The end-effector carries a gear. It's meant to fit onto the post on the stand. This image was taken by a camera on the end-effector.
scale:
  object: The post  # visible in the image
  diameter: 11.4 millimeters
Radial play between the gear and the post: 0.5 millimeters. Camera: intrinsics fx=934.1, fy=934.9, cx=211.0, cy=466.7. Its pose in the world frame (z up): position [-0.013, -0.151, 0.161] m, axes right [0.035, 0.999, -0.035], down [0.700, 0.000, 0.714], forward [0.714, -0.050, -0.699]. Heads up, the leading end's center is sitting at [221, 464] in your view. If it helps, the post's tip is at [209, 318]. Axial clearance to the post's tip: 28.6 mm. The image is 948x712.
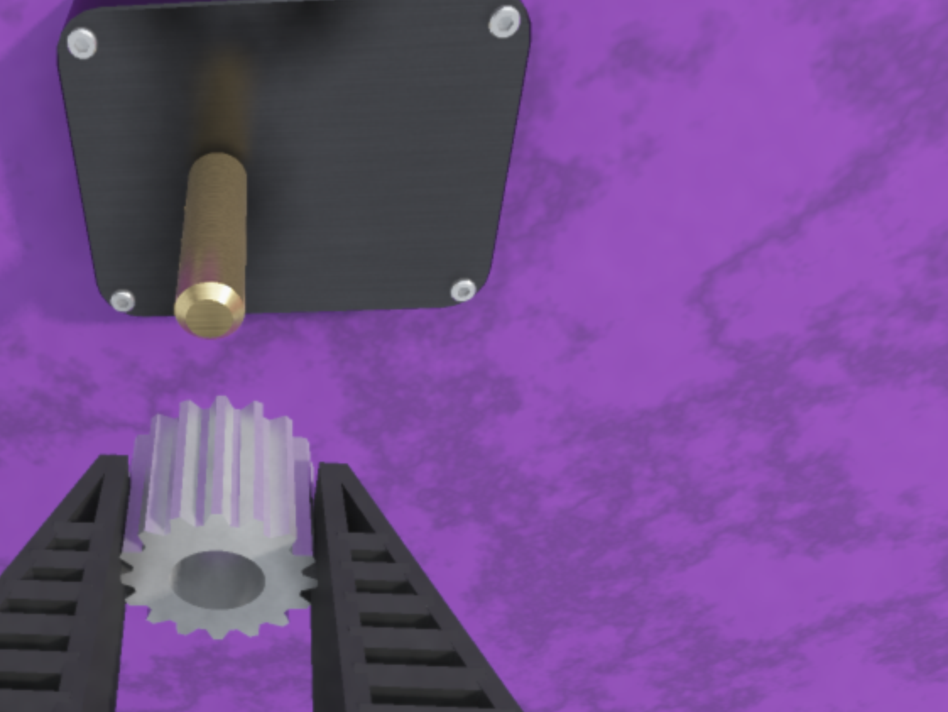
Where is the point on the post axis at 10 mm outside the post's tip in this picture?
[206, 358]
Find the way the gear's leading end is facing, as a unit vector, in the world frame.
[0.00, 0.00, -1.00]
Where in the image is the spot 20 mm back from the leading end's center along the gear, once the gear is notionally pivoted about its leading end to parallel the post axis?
[217, 575]
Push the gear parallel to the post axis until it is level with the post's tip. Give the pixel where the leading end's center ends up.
[226, 340]
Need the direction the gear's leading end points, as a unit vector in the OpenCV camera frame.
[0.03, -0.71, 0.70]
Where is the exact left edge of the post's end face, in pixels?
[185, 317]
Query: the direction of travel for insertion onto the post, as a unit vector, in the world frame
[0.00, 0.00, -1.00]
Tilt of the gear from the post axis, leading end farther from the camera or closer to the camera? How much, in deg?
0°
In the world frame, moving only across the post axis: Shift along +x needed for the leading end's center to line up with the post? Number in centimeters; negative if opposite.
-0.43
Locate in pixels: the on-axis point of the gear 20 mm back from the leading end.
[217, 575]
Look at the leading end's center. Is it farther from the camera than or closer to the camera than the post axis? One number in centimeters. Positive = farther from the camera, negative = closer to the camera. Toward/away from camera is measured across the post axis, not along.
0.41
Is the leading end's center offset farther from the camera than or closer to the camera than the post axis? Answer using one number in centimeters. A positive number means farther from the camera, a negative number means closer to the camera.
0.41
